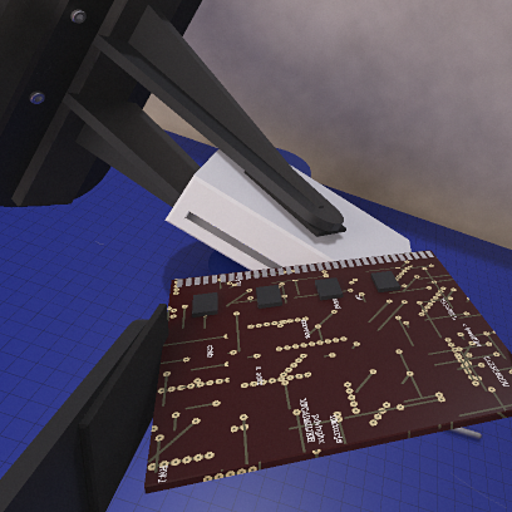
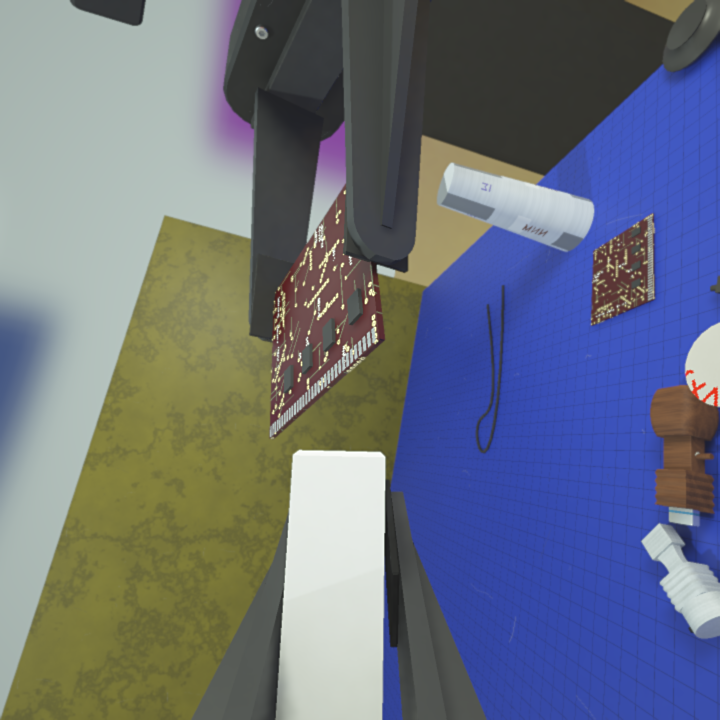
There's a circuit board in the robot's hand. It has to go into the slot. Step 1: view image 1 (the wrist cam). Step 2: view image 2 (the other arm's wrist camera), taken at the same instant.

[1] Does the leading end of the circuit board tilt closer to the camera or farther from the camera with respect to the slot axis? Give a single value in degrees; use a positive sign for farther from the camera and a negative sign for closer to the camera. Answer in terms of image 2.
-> -14
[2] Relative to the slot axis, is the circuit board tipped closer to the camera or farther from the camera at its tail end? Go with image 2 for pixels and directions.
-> Farther
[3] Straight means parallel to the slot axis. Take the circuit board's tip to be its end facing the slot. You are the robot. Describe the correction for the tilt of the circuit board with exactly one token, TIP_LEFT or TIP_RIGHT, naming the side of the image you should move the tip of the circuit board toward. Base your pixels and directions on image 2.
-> TIP_LEFT
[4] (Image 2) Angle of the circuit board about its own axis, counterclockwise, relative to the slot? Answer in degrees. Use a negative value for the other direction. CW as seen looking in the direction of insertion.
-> 33
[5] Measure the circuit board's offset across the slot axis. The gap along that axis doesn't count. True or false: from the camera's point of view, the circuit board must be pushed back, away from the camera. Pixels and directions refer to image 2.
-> False
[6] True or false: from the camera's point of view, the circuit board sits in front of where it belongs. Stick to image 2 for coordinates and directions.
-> False
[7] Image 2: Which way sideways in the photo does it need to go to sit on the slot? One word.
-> right
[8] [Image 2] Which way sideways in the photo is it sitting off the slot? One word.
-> left
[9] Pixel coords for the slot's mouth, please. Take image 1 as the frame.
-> [289, 276]
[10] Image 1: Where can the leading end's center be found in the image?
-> [309, 266]
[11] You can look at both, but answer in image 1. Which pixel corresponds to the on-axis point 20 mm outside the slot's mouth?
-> [279, 314]
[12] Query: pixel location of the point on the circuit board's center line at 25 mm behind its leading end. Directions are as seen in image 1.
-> [327, 322]
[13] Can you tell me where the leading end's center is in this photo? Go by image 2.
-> [315, 399]
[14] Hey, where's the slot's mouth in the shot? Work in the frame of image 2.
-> [364, 461]
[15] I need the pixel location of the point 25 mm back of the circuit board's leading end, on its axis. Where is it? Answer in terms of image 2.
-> [314, 323]
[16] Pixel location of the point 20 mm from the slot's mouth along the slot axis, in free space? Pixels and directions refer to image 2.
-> [366, 385]
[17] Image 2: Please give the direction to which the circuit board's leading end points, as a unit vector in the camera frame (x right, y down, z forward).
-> [0.07, 0.87, -0.49]
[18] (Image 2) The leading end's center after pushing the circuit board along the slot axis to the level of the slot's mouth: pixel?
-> [312, 460]
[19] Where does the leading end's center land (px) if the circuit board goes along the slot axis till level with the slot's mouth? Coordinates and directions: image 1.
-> [314, 240]
